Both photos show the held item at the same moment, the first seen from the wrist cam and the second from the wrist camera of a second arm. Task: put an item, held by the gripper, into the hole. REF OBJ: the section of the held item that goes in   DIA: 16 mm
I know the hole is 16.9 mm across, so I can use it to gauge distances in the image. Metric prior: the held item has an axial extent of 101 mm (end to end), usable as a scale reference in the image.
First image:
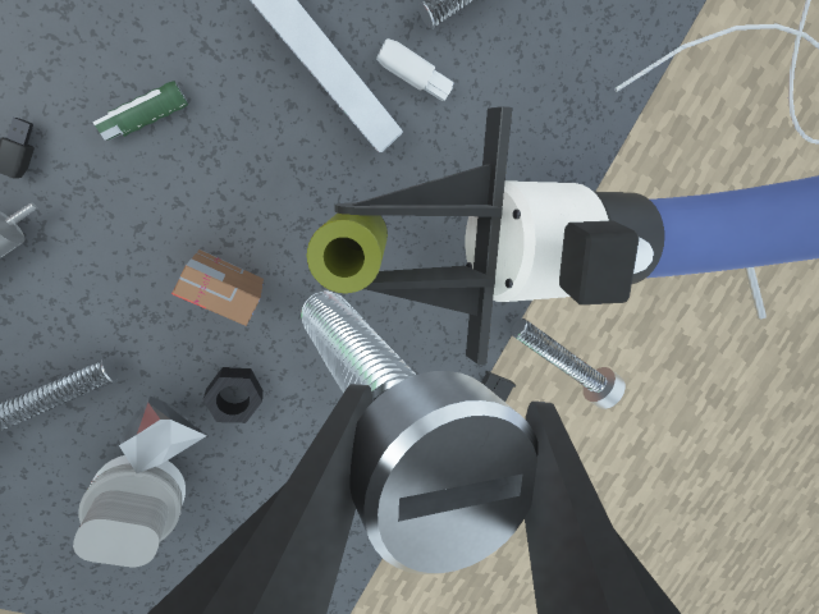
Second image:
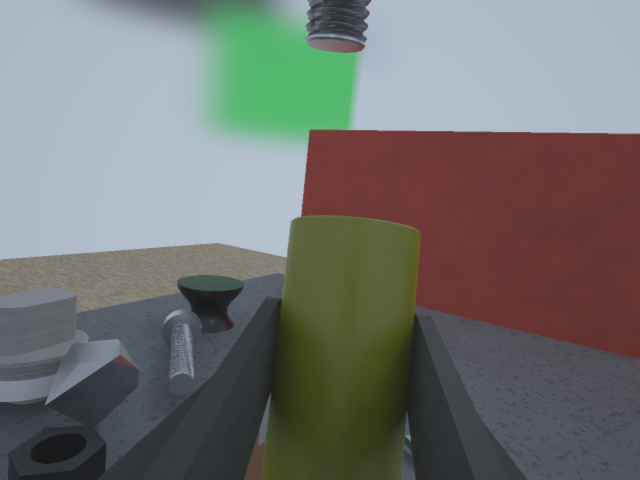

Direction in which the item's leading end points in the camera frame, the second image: [-0.10, 0.96, 0.25]
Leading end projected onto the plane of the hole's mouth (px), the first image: [341, 280]
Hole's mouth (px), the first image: [343, 257]
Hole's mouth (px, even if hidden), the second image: [354, 227]

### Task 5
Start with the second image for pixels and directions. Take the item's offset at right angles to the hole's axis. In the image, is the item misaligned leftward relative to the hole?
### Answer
Yes

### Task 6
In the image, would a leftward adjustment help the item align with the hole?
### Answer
No
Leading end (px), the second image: [334, 46]
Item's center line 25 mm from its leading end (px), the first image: [342, 337]

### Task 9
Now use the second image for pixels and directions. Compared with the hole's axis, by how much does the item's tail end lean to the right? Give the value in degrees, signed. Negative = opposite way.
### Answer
0

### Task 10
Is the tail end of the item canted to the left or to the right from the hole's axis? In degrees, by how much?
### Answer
0 degrees
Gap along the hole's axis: 46.1 mm
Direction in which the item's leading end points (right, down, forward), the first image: [-0.36, -0.27, 0.90]
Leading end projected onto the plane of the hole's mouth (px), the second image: [315, 224]
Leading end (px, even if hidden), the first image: [324, 313]

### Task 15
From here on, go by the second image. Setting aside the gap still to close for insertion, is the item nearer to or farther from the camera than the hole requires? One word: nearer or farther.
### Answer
farther

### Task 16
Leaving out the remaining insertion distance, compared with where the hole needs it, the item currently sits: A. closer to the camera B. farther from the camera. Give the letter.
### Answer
B
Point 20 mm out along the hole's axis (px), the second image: [362, 147]
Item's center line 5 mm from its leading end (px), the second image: [337, 24]
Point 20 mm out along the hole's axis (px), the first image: [337, 267]

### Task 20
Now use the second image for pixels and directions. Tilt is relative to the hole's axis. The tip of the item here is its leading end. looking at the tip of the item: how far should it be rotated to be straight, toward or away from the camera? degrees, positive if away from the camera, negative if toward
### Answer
-21°

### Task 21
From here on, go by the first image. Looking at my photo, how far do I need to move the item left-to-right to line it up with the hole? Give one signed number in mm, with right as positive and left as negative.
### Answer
+1.2 mm

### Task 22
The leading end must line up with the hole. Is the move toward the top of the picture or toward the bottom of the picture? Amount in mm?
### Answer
9.5 mm up

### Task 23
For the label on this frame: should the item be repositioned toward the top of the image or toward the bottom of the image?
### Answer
Top
